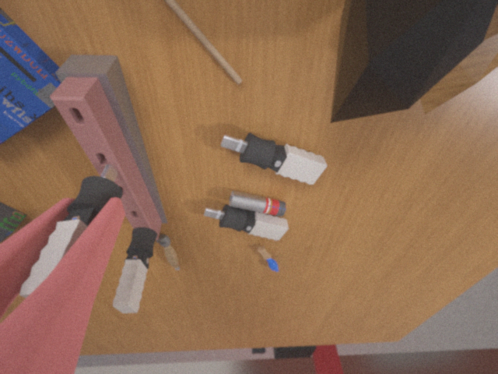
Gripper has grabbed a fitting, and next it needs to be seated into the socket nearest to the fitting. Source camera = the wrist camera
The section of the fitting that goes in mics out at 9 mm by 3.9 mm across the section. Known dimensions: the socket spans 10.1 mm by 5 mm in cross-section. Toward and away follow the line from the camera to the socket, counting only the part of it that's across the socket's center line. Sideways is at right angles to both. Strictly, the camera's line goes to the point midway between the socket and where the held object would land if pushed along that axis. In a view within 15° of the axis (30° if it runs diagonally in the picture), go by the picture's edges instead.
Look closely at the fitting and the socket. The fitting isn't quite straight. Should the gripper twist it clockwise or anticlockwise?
clockwise
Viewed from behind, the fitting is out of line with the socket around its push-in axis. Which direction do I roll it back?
Clockwise
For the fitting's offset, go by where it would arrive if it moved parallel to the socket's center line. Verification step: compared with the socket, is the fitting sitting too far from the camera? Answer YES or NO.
YES
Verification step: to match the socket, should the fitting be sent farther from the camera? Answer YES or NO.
NO
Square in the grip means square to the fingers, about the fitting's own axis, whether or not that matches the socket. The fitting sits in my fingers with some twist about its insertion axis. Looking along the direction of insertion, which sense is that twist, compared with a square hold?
Counterclockwise
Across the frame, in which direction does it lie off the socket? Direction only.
right
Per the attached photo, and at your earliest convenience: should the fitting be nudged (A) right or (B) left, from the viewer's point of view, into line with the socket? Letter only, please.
B
